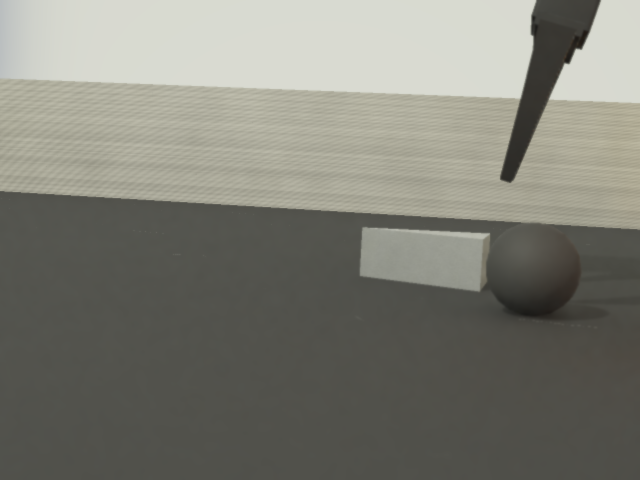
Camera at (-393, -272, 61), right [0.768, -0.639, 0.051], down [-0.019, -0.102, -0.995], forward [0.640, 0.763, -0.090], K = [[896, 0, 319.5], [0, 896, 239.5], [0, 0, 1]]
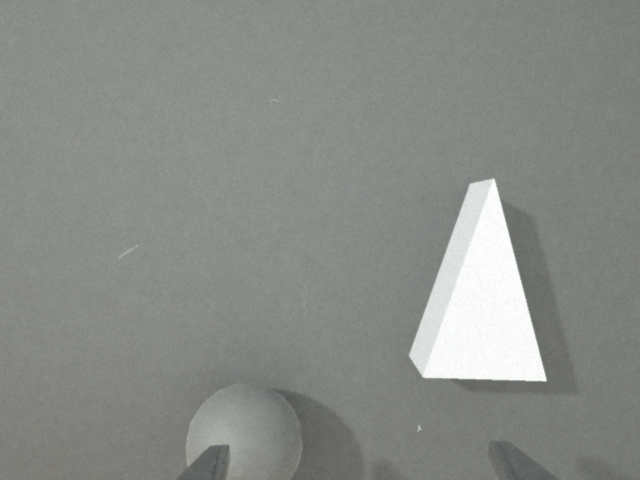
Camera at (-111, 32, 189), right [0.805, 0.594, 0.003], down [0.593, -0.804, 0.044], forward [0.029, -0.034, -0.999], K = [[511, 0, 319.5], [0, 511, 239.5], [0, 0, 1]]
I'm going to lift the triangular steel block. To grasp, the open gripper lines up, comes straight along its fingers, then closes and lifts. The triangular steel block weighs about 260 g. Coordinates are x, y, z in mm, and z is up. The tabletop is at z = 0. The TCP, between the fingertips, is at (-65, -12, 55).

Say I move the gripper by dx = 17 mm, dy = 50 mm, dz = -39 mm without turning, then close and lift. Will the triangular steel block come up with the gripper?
Yes.

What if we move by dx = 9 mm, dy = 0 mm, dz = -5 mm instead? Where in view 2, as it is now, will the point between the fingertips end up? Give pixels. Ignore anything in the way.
(381, 459)

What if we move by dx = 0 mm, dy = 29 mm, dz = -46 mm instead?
(396, 327)

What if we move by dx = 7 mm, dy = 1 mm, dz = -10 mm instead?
(377, 443)

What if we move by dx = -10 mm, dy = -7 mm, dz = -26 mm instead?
(313, 410)

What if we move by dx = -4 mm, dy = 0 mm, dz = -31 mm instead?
(342, 400)

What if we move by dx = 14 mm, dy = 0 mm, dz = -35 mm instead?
(383, 426)
